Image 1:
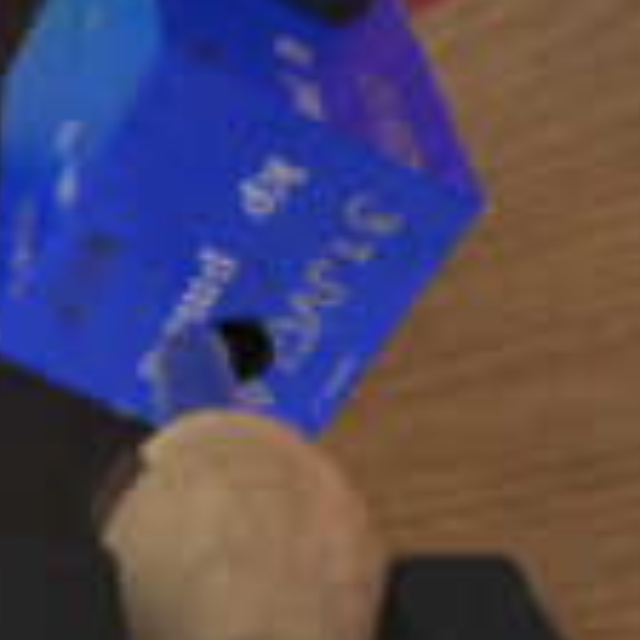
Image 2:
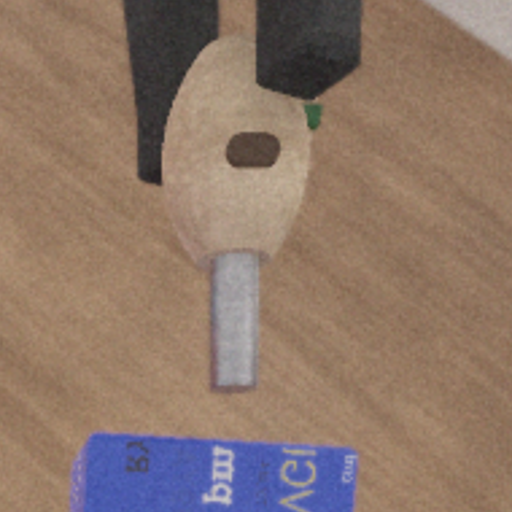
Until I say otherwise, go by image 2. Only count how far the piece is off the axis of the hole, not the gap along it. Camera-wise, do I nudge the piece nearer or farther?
farther

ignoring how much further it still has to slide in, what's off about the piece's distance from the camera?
it's too close

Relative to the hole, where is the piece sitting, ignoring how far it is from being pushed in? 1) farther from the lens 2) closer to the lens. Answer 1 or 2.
2

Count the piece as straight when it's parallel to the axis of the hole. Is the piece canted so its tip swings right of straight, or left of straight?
Right
